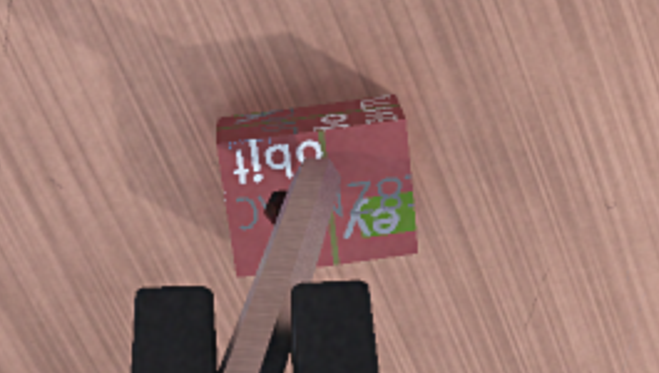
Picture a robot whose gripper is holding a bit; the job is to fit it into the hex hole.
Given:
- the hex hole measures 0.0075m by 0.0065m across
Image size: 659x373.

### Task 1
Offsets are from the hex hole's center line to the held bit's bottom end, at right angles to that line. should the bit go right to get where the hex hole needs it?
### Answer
no
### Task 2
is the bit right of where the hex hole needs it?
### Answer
yes
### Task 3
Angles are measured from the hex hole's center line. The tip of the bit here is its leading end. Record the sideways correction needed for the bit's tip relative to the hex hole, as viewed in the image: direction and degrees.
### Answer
Left, 12°
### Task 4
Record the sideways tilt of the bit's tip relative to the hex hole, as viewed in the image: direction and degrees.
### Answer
Right, 12°
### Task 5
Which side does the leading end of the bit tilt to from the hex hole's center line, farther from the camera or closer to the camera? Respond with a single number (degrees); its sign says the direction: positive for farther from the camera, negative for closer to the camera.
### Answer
0
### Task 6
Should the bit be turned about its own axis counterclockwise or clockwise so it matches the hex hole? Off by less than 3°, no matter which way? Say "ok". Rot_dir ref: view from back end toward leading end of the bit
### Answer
counterclockwise
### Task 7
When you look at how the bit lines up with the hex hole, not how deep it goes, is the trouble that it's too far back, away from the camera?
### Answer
No
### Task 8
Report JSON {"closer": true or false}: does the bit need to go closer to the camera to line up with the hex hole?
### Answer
{"closer": false}
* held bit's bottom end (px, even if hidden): [317, 175]
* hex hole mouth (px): [287, 209]
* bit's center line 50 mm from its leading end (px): [255, 360]
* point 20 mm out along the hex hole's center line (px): [294, 269]
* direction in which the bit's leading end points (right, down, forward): [0.19, -0.21, 0.96]
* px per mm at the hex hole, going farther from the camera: 6.0
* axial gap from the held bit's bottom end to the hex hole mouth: 2.9 mm
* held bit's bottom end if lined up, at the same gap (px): [288, 217]
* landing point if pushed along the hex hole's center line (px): [316, 168]
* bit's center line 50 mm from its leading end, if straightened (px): [350, 351]
